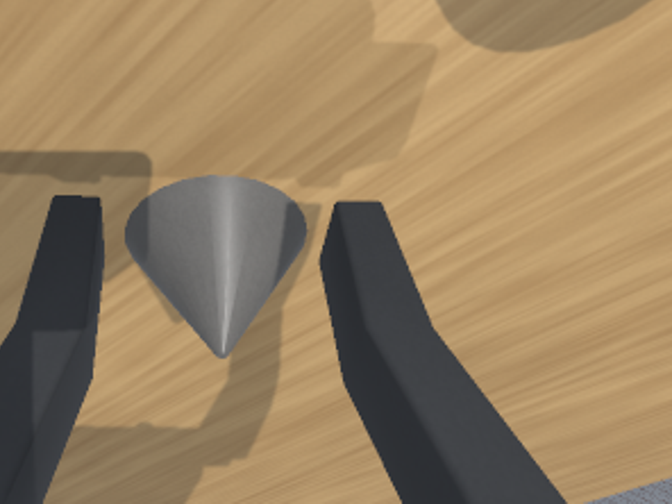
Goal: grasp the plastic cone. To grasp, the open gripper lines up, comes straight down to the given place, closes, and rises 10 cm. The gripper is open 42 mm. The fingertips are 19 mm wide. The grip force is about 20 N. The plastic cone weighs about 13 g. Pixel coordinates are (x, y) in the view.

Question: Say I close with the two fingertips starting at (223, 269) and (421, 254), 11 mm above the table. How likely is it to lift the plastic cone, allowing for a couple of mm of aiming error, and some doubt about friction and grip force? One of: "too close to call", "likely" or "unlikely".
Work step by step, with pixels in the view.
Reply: Way in: a finger hits the plastic cone at (227, 356).
Answer: unlikely
